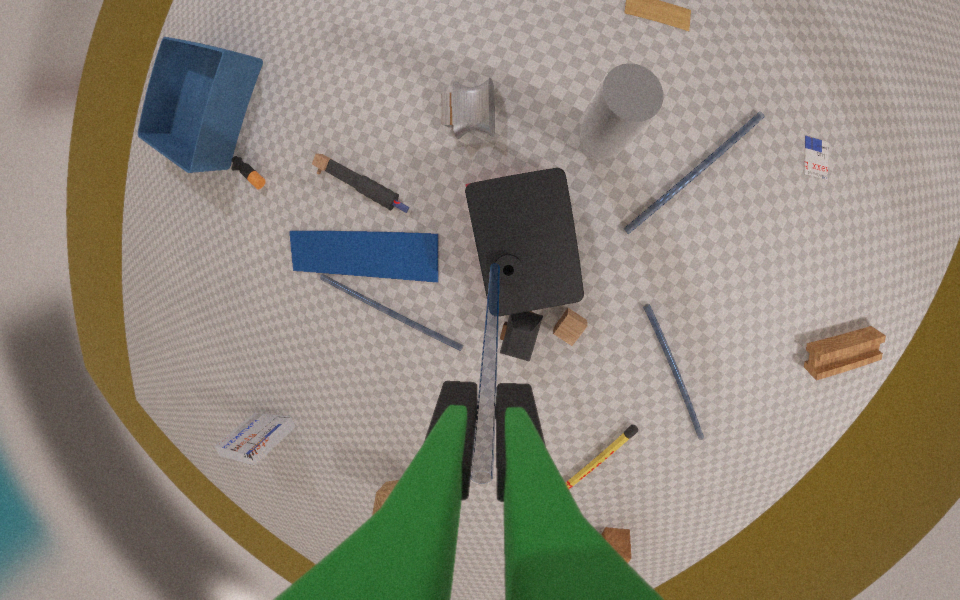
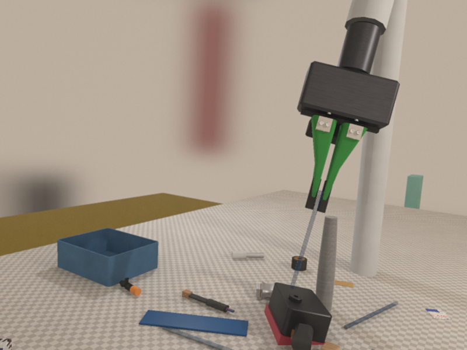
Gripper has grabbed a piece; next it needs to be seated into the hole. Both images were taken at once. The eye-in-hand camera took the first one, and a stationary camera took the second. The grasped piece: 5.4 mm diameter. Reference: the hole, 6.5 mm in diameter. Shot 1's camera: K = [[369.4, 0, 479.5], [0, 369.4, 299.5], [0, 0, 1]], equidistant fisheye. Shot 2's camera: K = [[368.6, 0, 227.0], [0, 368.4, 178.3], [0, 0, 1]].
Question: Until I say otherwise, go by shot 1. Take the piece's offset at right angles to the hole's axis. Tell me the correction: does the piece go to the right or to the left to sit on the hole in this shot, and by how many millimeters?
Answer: To the right, 8 millimeters
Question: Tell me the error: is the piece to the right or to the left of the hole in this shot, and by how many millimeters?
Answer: To the left, 8 millimeters
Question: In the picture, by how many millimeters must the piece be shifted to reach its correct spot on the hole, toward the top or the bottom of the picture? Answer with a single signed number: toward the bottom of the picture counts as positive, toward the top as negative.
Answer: +3 mm
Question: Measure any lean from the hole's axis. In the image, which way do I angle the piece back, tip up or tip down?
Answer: Tip down
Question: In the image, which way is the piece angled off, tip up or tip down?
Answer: Tip up
